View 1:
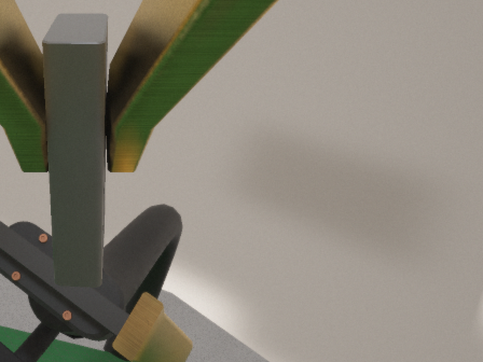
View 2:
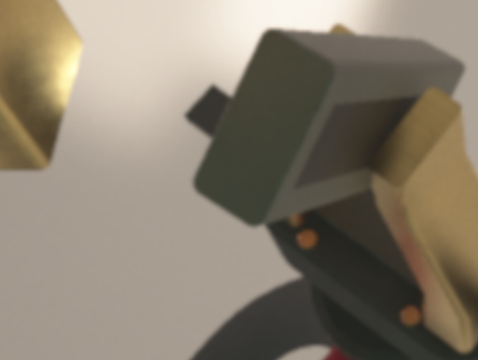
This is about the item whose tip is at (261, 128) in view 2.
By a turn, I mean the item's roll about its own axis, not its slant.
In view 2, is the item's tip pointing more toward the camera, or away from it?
toward
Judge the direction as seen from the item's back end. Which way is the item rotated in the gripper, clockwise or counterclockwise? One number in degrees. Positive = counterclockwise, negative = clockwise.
-4.8
